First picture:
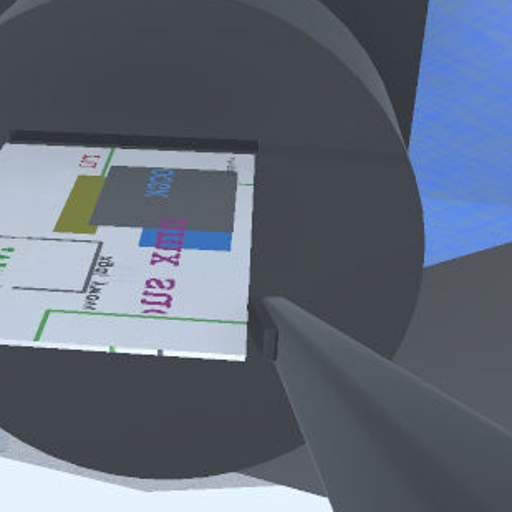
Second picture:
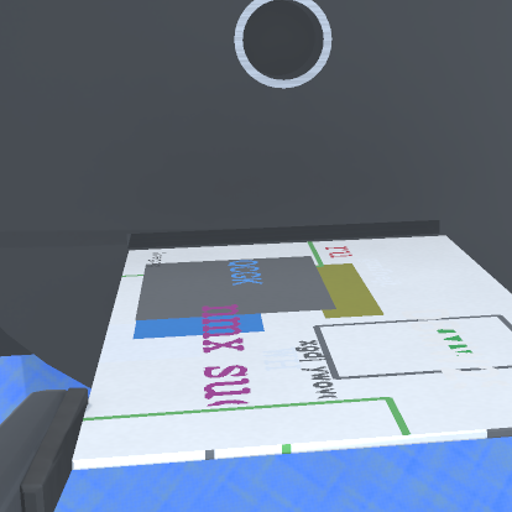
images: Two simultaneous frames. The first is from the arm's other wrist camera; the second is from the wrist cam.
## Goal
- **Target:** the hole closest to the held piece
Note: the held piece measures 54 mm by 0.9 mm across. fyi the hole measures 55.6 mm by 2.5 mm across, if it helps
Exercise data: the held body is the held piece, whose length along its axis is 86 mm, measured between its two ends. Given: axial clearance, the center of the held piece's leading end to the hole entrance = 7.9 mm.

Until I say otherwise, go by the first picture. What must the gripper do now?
It's lined up and straight, so push it straight in.
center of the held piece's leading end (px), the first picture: x=128, y=150
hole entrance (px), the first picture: x=132, y=140
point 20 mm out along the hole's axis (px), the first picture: x=121, y=171
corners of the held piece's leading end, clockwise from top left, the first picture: x=11, y=143, x=248, y=154, x=247, y=158, x=11, y=147
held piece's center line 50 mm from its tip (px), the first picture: x=94, y=245
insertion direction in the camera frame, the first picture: [0.14, -0.46, 0.88]
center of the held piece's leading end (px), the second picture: x=290, y=245
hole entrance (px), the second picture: x=286, y=233
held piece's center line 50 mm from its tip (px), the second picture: x=326, y=330
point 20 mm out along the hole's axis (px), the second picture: x=297, y=259
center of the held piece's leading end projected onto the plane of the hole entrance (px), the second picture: x=286, y=235
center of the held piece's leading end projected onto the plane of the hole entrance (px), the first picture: x=132, y=139
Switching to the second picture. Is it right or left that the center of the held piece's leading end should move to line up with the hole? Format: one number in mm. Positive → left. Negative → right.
0.0
